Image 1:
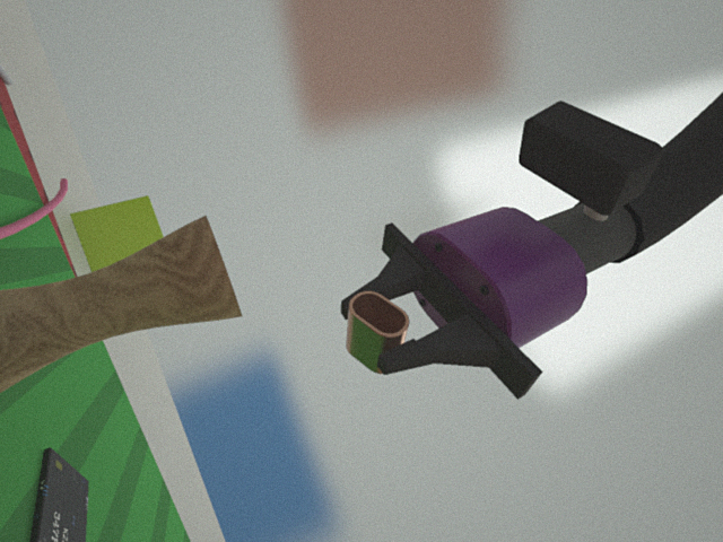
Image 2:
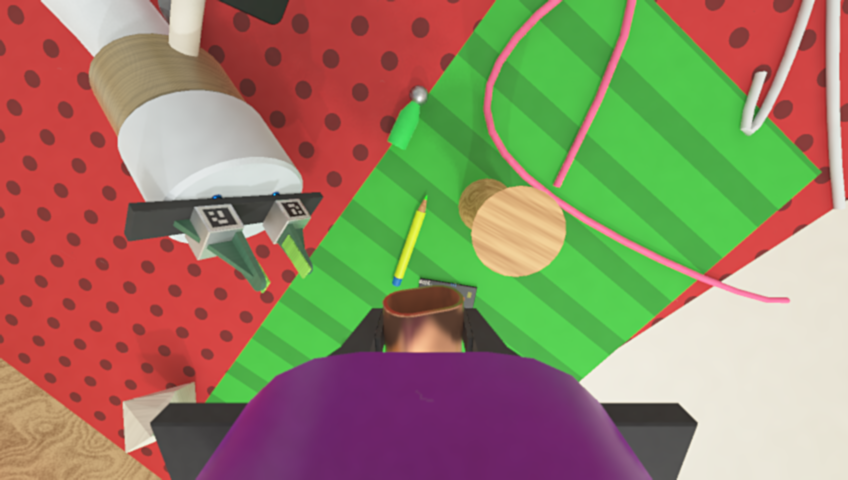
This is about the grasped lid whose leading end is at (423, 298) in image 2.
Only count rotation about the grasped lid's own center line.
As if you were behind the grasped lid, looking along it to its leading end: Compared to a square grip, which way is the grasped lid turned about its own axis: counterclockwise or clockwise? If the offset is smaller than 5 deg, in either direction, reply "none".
Clockwise
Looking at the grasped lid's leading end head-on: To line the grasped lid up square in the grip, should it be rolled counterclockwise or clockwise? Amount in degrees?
Clockwise, 19 deg
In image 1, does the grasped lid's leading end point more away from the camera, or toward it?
Toward
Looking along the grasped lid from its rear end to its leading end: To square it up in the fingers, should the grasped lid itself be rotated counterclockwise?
Yes
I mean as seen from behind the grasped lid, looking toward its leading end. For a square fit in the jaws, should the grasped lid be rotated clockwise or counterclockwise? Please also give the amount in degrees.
Counterclockwise, 19 deg
